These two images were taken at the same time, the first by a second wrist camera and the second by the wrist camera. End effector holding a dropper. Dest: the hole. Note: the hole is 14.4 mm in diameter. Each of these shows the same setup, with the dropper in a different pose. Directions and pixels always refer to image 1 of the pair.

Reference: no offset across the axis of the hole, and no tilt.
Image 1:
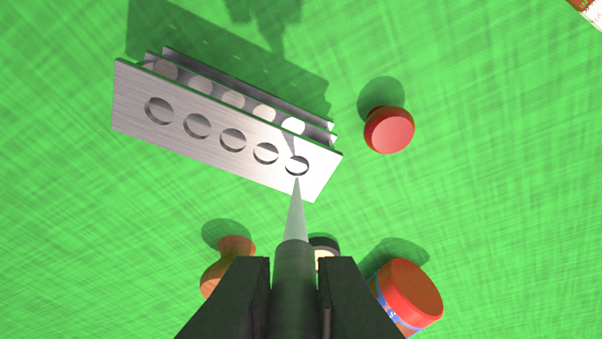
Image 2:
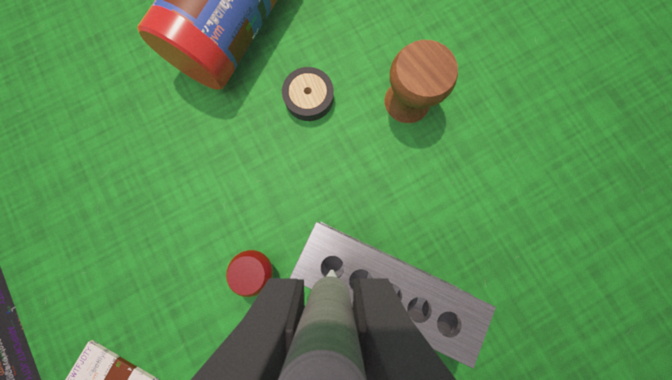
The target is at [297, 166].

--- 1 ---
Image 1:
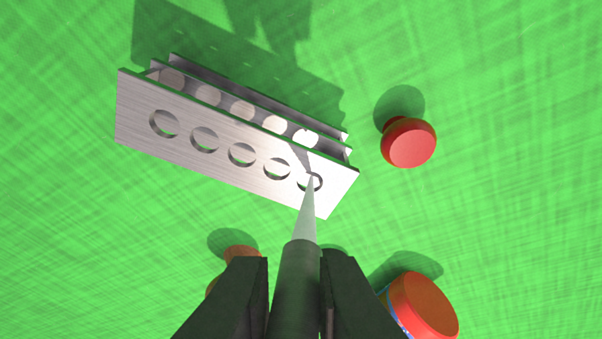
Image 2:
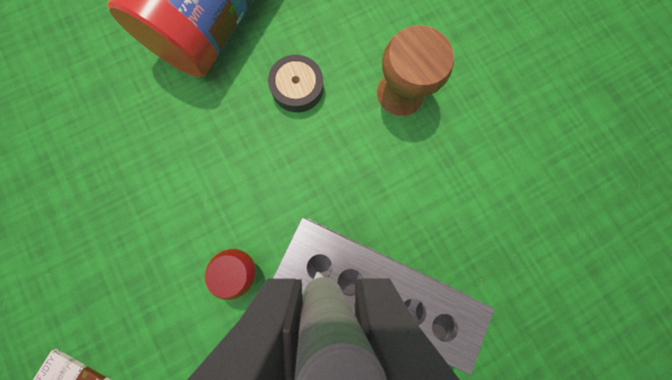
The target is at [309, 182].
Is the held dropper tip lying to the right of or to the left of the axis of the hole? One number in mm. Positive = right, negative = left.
+1
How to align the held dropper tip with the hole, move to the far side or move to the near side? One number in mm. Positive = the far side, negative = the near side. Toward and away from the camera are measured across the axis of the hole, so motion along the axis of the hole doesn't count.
+4
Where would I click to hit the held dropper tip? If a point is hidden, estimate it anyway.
[311, 177]
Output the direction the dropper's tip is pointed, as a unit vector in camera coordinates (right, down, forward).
[0.11, -0.56, 0.82]

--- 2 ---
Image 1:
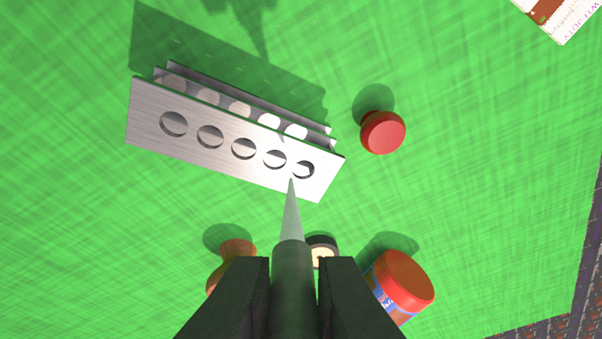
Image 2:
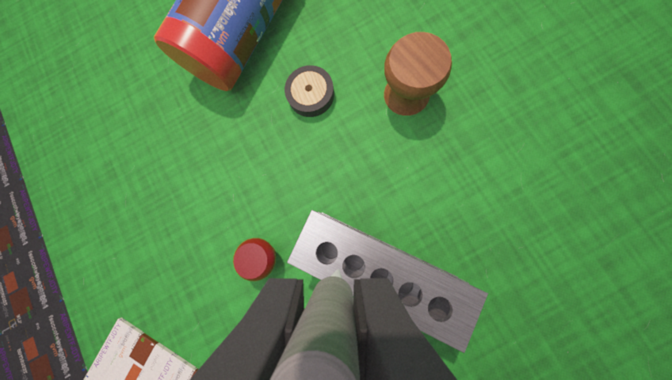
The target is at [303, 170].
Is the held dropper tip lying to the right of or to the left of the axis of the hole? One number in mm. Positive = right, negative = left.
-8
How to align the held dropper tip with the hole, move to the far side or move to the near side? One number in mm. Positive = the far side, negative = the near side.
+8
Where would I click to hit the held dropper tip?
[290, 179]
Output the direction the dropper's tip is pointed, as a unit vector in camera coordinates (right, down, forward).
[-0.04, -0.54, 0.84]
